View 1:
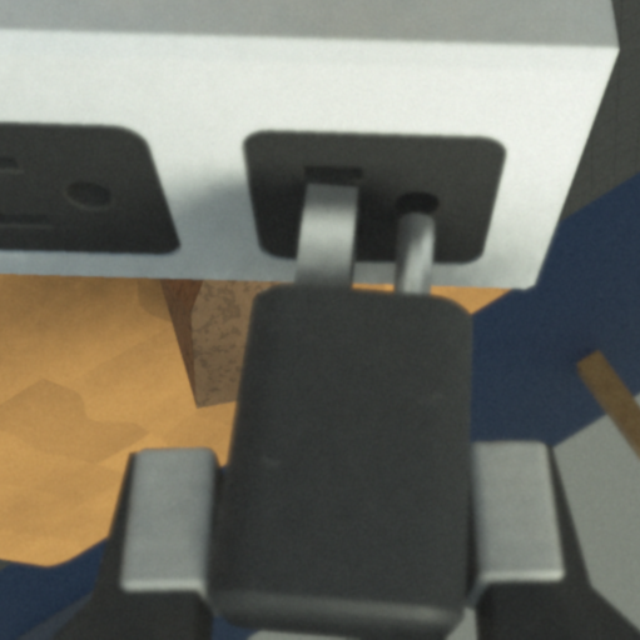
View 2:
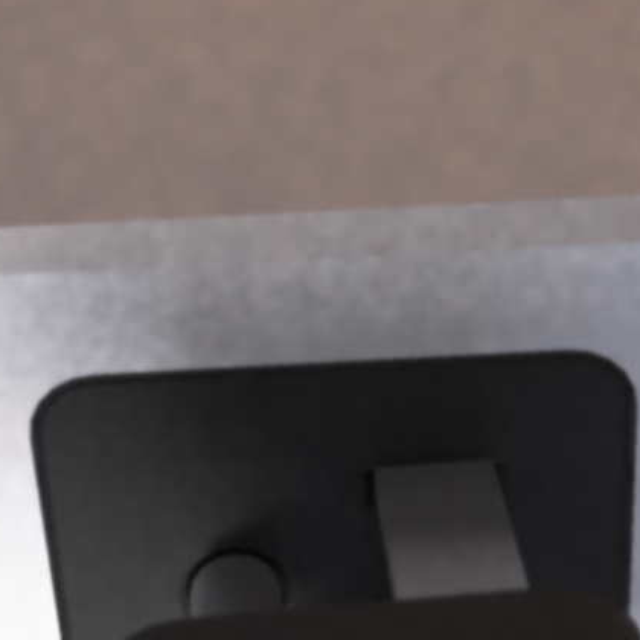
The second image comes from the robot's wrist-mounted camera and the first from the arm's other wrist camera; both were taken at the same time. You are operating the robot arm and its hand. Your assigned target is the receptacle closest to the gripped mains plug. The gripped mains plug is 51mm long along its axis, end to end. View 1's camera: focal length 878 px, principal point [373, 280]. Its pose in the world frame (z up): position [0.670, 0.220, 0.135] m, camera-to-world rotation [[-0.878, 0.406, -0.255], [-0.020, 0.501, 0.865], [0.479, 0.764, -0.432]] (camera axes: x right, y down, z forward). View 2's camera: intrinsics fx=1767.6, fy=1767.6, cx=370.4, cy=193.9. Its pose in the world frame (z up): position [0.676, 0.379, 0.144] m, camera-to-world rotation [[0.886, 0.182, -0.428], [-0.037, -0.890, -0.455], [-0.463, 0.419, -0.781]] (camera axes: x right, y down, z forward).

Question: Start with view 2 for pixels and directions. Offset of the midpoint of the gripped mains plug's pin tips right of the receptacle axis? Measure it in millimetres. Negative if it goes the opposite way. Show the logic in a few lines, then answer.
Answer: Tip at [342, 576], receptacle at [343, 588]
Gap along the axis ≈ 0.8 mm
Pushed straight in, it lands at [342, 566]
Its miss has a component of 0.8 px left
Scale that way ≈ 18.06 px/mm
Offset = 0.8 / 18.06 = 0.0 mm
Final answer: 0.0

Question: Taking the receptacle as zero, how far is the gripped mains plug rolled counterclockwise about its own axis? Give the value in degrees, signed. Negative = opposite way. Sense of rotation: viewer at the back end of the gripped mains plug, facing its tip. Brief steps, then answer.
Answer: Across its tip, its midline runs from [192, 589] to [490, 563]
Matched to the receptacle, that would run from [192, 589] to [490, 563]
So it's rolled about 0°
Final answer: 0

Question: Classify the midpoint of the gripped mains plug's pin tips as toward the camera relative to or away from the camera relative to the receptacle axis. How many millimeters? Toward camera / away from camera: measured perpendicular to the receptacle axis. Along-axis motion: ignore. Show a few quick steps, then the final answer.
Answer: View 2: tip at [342, 576], receptacle at [343, 588]
View 1: tip at [372, 216], receptacle at [372, 205]
Let g be the gap along the axis, d the offset away from view 2's camera, and s the offset to the right in view 2
s ≈ 0.0 mm
In view 2 it looks -0.6 mm out along the axis: 0.64 g + 0.77 d = -0.6
In view 1 it looks 1.5 mm out along the axis: 0.82 g - 0.57 d - 0.01 s = 1.5
Solving: g = 0.8 mm, d = -1.5 mm
Final answer: Toward, 1.5 mm

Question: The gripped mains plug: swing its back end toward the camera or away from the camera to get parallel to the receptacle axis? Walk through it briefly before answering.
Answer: If it were straight, the gripped mains plug would be seen about 39° from end-on
It's seen about 37° from end-on
Its back end leans 39 - 37 = 2° toward the camera, so its tip points away from the camera
Final answer: Away

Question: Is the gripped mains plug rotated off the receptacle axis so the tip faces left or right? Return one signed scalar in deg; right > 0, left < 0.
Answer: -3

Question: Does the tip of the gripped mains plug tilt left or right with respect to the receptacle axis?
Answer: Left
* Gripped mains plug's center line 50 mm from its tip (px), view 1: [335, 614]
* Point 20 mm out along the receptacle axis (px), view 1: [369, 341]
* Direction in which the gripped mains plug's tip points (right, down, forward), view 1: [0.08, -0.88, 0.47]
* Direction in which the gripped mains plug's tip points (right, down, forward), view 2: [-0.09, -0.42, 0.90]
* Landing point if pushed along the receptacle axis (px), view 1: [372, 211]
